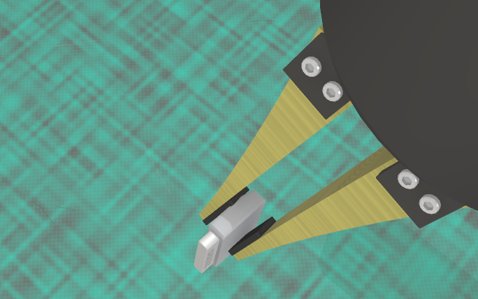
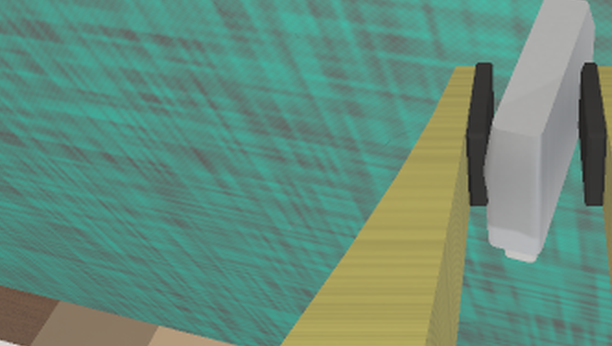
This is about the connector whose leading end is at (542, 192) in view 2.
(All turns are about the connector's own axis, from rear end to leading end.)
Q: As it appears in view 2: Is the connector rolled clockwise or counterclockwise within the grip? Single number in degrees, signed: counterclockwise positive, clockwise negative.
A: -15.6

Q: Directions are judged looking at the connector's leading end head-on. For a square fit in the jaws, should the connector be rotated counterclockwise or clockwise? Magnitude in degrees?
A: Clockwise, 15.6 deg

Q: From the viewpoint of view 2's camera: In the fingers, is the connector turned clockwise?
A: Yes
